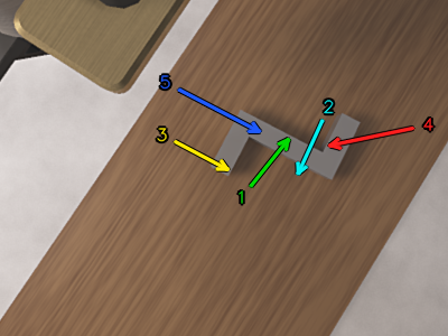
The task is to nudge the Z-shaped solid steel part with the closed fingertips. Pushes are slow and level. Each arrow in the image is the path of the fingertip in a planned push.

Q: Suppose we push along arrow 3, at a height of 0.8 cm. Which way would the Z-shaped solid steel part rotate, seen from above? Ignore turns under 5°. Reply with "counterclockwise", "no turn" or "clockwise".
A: counterclockwise
